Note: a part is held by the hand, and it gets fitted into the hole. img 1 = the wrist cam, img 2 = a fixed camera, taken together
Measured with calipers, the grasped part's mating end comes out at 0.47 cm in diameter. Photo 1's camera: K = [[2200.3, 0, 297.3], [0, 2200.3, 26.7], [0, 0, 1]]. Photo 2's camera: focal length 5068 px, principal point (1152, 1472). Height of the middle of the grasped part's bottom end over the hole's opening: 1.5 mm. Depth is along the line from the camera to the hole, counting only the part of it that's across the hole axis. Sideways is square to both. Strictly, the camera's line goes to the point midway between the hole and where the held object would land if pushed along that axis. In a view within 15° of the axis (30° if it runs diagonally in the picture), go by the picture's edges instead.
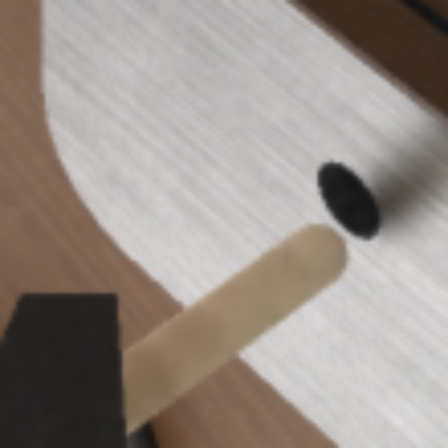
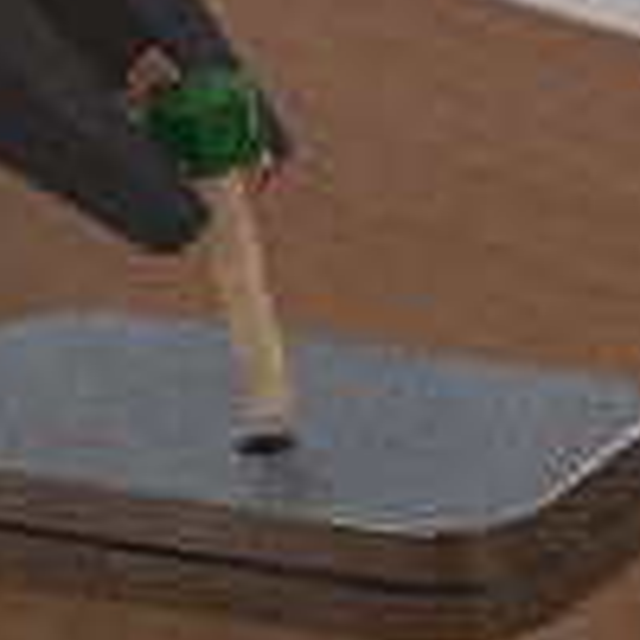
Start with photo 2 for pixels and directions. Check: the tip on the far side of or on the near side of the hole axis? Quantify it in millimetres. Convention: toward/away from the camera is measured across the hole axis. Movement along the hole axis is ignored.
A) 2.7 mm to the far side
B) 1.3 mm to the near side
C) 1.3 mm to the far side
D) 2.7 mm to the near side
A
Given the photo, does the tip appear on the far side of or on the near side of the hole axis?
far side
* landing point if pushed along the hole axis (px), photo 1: (351, 230)
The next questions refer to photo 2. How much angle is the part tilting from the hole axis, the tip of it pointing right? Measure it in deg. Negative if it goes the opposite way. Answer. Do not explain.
+5
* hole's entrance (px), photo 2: (268, 445)
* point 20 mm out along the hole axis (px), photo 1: (144, 340)
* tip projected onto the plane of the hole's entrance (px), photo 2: (277, 435)
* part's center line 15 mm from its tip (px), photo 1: (195, 343)
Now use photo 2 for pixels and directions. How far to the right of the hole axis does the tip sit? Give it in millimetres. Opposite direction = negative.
+1.1
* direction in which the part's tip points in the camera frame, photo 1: [0.68, -0.42, 0.60]
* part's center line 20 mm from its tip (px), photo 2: (232, 245)
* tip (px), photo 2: (275, 421)
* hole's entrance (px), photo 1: (348, 200)
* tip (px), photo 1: (337, 240)
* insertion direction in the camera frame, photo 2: [0.05, 0.83, 0.56]
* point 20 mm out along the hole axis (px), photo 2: (240, 265)
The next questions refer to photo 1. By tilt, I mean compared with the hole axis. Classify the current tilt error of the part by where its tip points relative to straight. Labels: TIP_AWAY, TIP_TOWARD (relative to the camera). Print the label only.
TIP_AWAY
